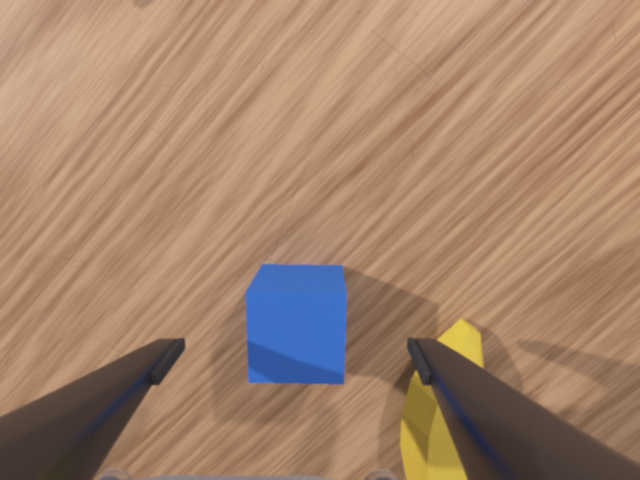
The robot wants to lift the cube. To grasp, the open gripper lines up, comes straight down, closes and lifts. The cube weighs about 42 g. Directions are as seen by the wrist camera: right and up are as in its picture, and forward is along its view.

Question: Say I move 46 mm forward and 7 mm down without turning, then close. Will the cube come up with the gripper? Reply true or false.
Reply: true
